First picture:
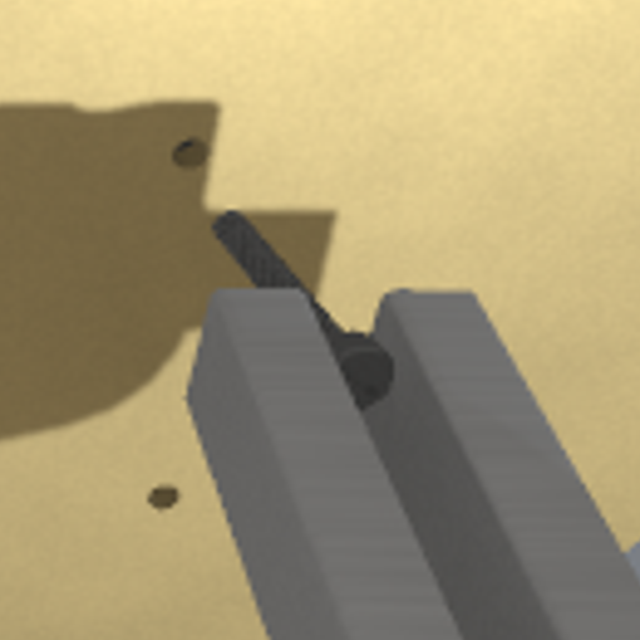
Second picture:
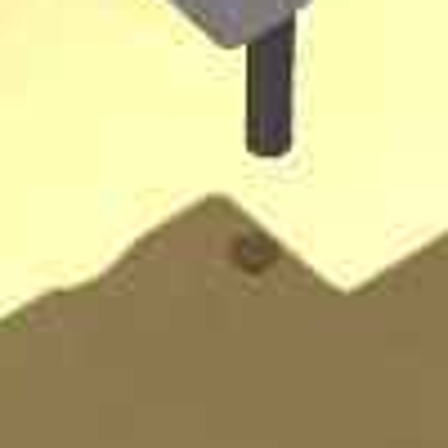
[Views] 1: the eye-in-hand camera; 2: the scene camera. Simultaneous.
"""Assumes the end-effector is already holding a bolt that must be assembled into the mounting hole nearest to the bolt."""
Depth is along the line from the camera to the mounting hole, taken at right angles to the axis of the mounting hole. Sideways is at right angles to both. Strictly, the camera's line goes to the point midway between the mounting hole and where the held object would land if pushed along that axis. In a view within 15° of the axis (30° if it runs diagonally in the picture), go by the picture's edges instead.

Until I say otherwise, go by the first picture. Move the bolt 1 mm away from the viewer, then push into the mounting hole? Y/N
No. That move goes the wrong way. Tilt the bolt's back end 7 degrees to the left and 3 degrees away from the viewer, pivoting on its tip. Move the bolt 1 mm toward the viewer. Then guide it straight in.
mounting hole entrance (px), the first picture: x=190, y=154
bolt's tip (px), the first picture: x=228, y=224
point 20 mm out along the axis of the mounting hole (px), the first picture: x=264, y=291
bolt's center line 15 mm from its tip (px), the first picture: x=306, y=318
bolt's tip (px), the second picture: x=268, y=144
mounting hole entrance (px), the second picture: x=253, y=252
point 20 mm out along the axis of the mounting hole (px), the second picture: x=263, y=28
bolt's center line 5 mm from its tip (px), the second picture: x=269, y=80
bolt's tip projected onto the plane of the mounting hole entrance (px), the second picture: x=263, y=255
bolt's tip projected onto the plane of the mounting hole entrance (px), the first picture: x=194, y=159
